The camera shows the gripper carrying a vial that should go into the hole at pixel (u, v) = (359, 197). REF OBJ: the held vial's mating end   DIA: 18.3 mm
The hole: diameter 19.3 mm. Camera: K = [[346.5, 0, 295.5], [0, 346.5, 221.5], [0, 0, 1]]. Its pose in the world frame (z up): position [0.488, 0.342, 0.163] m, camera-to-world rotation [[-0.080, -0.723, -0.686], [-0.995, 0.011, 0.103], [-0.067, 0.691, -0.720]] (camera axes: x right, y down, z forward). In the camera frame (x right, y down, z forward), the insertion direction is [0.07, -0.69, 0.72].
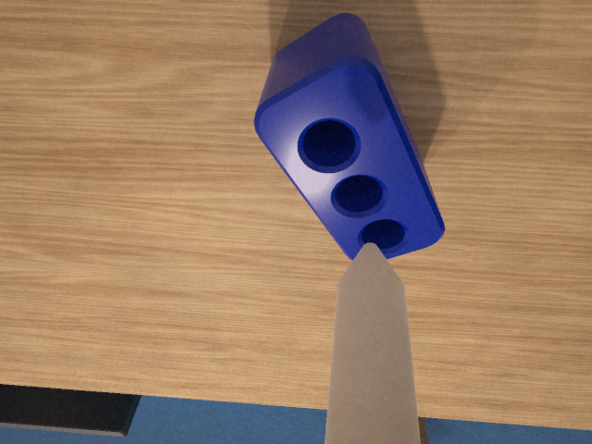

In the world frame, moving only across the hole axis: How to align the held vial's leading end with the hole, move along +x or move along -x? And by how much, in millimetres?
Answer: -x, 9.5 mm

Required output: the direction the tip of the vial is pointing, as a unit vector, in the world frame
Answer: [-0.05, -0.08, -1.00]

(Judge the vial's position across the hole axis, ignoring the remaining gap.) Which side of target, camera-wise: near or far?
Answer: Near.

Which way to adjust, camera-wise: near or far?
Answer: Far.

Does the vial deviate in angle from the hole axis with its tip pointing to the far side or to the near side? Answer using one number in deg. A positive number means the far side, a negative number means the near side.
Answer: 4

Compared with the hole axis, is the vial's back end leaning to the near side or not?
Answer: Yes

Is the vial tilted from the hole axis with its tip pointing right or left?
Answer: Right

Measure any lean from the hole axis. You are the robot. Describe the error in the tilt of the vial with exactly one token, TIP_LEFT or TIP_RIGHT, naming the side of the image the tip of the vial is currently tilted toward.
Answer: TIP_RIGHT

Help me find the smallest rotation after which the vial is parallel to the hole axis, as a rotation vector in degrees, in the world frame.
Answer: [5, -3, 0]

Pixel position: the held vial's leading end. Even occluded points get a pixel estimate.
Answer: [370, 247]

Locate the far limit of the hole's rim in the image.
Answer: [361, 214]

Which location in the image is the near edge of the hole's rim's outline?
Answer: [356, 178]

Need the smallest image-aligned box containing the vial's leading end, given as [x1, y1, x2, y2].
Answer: [362, 242, 377, 253]

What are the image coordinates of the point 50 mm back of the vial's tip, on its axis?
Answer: [371, 421]

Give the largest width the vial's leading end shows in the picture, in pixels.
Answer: 15 px

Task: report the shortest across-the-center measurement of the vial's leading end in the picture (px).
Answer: 10 px

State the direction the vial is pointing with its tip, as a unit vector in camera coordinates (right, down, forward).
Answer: [0.15, -0.65, 0.74]

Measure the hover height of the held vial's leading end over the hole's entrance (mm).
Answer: 36.0 mm

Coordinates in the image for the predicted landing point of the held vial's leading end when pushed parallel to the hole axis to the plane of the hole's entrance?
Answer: [361, 178]

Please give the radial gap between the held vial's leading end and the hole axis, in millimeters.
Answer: 9.5 mm
